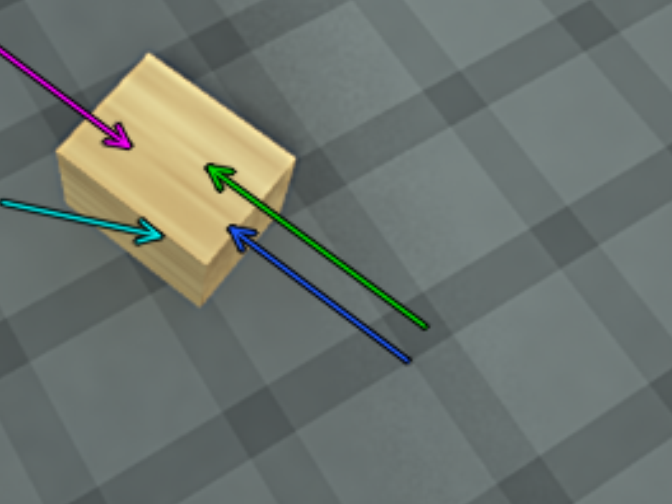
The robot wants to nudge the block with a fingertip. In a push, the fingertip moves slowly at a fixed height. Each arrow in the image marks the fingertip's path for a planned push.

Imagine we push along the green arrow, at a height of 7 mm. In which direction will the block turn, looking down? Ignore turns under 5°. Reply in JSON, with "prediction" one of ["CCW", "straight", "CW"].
{"prediction": "CCW"}
